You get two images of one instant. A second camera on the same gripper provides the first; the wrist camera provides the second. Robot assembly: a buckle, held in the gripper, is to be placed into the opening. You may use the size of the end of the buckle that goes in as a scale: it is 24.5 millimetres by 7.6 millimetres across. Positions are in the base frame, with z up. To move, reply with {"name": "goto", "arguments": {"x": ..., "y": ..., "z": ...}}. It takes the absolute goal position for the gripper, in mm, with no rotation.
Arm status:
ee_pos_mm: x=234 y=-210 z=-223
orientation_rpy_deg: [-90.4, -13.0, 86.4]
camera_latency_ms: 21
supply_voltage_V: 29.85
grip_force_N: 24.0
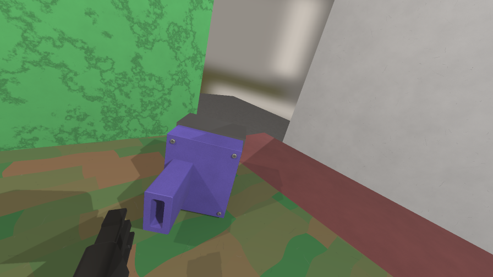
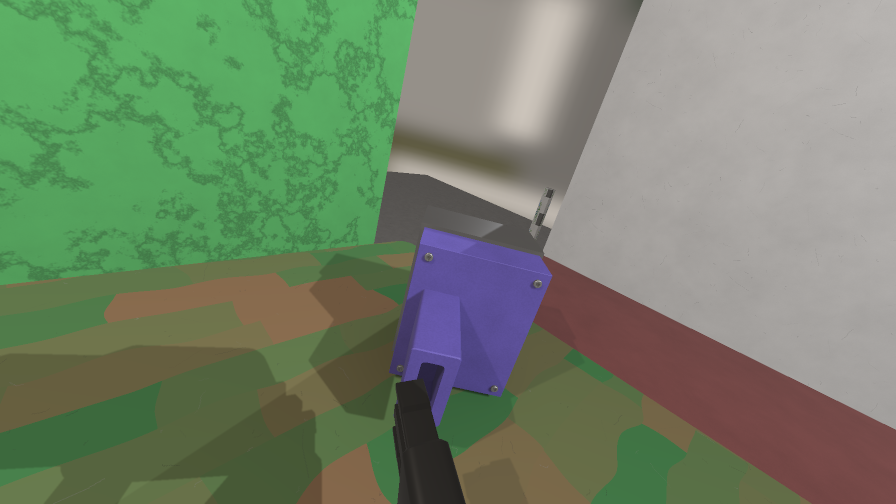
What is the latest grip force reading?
24.0 N
